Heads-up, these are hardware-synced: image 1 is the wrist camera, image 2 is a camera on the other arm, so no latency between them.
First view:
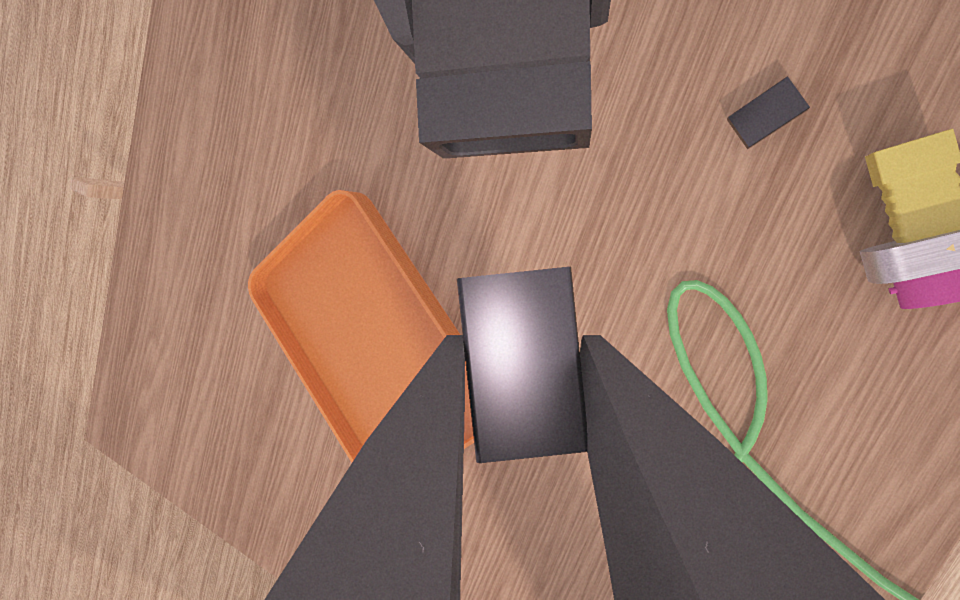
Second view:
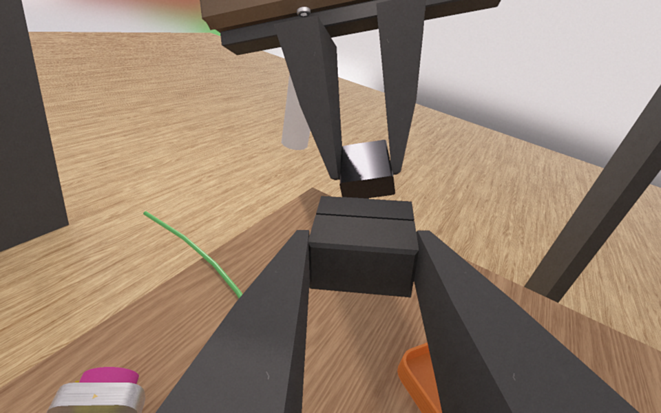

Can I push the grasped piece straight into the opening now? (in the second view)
No. Tilt the grasped piece's rear end 4 degrees right and 3 degrees farther from the camera, pivoting on its tip. Roll it 11 degrees counterclockwise, as seen from its rear end. Then guide it straight in.

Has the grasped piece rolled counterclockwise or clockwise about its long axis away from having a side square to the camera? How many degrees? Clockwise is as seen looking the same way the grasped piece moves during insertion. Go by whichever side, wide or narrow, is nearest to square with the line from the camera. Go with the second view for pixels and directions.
Clockwise, 4 degrees
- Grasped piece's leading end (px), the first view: [512, 272]
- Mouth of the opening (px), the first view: [509, 145]
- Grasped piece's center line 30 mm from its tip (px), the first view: [530, 444]
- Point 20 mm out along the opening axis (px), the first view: [513, 264]
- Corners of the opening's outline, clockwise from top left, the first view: [437, 144], [575, 133], [575, 146], [452, 155]
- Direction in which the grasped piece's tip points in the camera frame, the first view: [-0.10, -0.99, -0.03]
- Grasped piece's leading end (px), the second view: [367, 189]
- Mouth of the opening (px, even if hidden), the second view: [364, 220]
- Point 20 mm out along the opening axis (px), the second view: [366, 189]
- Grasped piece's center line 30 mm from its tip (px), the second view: [364, 152]
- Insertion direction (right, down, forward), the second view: [-0.12, 0.51, -0.85]
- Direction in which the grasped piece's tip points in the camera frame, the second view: [-0.05, 0.56, -0.83]
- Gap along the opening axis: 21.4 mm
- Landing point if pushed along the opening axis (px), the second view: [365, 221]
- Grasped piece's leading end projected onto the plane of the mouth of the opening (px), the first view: [508, 146]
